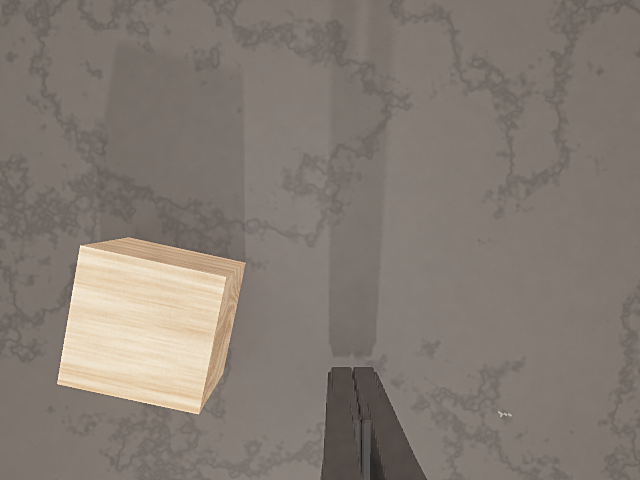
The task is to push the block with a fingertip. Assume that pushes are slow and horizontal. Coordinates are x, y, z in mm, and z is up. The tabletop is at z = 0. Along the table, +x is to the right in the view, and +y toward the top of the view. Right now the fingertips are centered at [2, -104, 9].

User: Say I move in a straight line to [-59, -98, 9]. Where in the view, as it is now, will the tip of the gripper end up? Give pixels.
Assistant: [180, 376]

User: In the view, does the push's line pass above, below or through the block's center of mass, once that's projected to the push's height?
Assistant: Below it

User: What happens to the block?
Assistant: It slides, and turns clockwise by about 30° (seen from above).

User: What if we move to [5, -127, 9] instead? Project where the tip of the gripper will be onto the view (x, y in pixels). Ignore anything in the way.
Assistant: [358, 453]

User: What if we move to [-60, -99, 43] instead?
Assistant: [135, 431]
